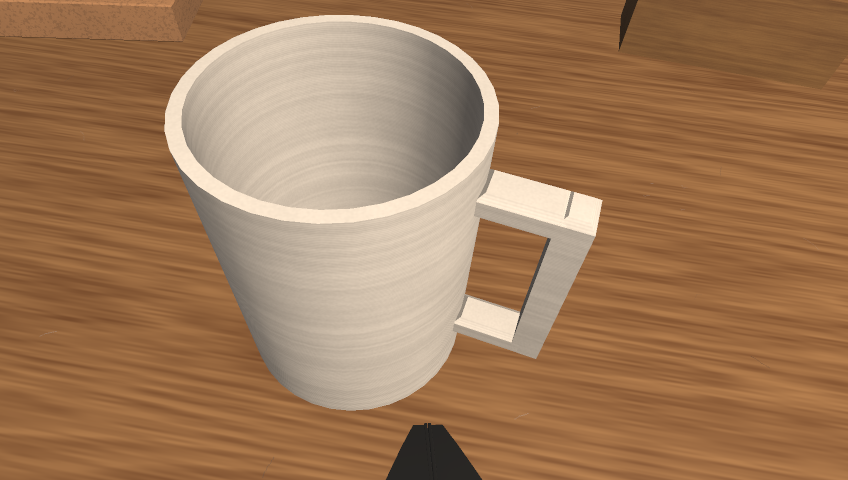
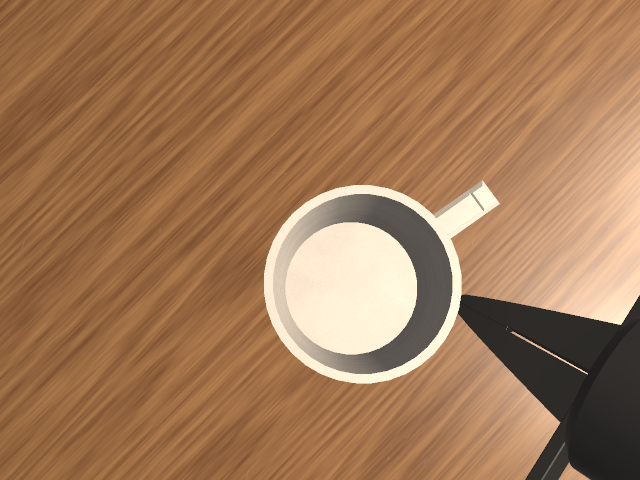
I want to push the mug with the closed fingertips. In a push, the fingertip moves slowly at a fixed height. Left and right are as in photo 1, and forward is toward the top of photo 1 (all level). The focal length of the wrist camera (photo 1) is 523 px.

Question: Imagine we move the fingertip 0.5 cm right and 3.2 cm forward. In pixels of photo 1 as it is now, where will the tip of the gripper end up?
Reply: [442, 337]

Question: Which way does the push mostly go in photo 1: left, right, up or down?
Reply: up

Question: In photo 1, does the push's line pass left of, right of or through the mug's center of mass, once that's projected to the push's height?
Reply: Right of it

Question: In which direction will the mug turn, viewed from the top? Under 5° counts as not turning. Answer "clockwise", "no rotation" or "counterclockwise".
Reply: counterclockwise

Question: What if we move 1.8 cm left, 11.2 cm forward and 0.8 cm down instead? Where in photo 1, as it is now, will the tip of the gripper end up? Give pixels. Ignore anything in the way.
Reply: [384, 185]

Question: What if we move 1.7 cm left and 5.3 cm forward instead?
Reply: [379, 285]
